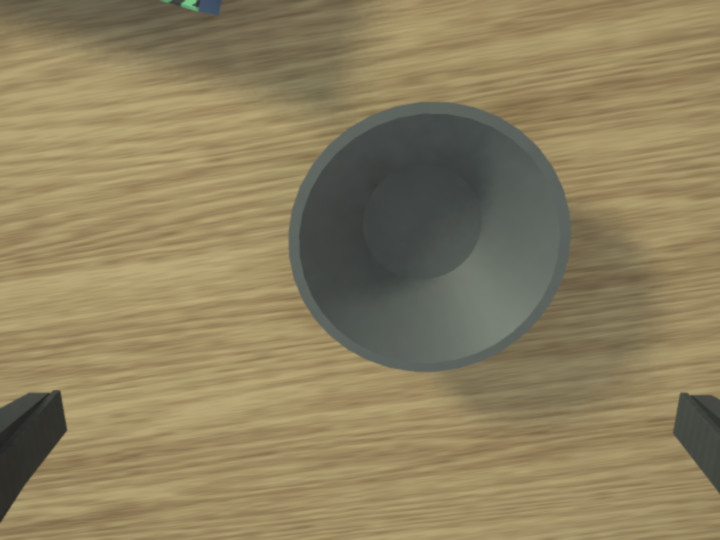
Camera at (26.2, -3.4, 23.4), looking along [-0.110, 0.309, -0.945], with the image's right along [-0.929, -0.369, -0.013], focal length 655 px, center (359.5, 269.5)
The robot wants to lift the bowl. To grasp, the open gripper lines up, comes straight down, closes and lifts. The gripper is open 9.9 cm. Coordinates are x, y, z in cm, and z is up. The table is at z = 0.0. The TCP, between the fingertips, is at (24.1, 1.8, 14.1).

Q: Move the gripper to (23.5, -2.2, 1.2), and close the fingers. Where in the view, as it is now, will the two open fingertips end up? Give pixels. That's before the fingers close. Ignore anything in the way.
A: (279, 112) and (579, 111)

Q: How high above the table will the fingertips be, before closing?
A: 1.2 cm

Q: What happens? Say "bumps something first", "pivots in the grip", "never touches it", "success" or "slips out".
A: slips out

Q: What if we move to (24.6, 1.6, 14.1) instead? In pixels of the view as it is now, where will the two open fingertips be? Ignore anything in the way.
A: (38, 390) and (655, 393)

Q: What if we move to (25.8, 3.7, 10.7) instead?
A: (35, 371) and (489, 373)
